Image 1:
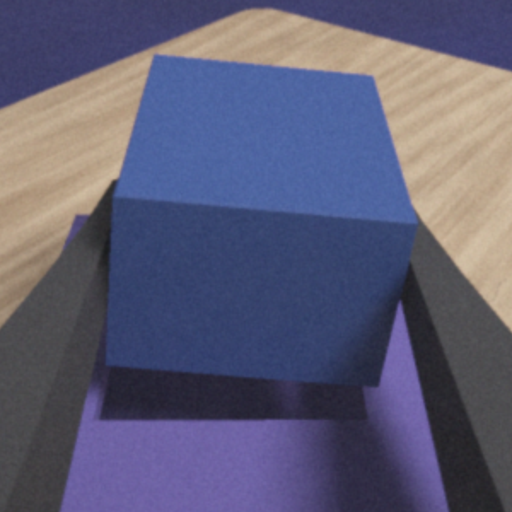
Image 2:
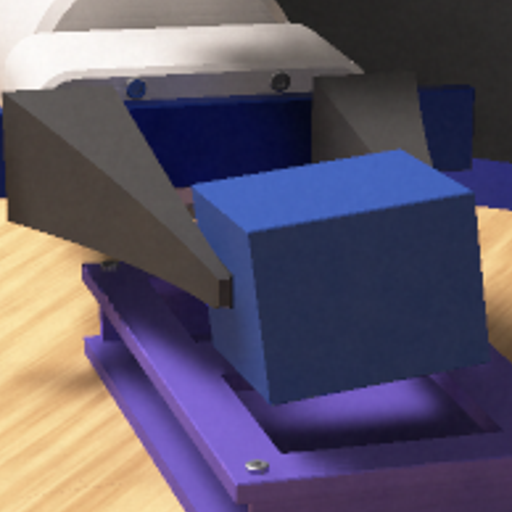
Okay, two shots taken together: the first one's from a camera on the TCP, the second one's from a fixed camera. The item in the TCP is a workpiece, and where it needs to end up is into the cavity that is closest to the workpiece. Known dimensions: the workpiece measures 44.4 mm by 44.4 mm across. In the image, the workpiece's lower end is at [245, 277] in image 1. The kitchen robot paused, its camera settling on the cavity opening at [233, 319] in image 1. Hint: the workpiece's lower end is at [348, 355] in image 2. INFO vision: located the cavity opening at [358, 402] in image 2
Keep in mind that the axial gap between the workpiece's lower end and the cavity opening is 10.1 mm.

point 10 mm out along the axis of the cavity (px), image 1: [233, 276]
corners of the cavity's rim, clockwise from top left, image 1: [134, 245], [337, 244], [368, 419], [92, 421]
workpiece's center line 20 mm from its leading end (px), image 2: [337, 257]
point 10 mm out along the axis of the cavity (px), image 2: [359, 355]
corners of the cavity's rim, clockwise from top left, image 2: [220, 374], [428, 355], [504, 431], [281, 454]
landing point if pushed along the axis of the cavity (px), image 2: [347, 402]
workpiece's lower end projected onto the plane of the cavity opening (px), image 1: [245, 320]

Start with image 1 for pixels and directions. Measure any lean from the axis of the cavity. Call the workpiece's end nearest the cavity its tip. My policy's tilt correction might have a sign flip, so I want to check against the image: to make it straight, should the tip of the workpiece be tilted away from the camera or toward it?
The tip should be tilted toward the camera.

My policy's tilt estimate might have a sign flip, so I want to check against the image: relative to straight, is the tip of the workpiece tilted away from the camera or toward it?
The tip is tilted away from the camera.

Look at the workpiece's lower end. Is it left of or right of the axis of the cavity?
right

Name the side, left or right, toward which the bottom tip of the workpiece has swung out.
left

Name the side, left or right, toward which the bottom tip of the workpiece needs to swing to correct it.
right

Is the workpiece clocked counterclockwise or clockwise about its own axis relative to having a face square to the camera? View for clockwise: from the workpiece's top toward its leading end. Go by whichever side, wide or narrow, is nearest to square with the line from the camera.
counterclockwise
